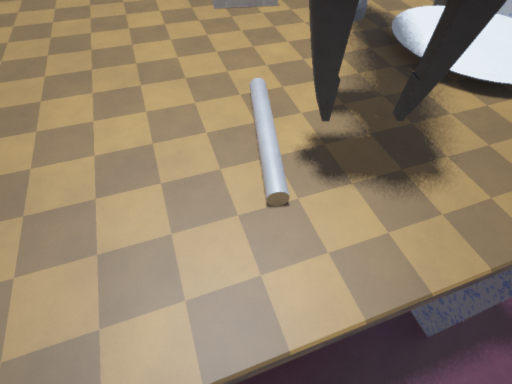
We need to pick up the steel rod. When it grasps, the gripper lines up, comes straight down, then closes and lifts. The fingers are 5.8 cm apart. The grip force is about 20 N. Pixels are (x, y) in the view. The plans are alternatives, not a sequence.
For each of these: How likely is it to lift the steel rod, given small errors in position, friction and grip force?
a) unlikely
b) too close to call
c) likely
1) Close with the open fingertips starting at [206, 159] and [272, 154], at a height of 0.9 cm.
a
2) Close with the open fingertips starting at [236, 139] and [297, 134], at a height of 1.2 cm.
b
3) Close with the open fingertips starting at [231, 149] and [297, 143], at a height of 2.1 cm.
a
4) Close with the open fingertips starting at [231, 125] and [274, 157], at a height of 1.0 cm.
a
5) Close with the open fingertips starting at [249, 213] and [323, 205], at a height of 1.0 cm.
a
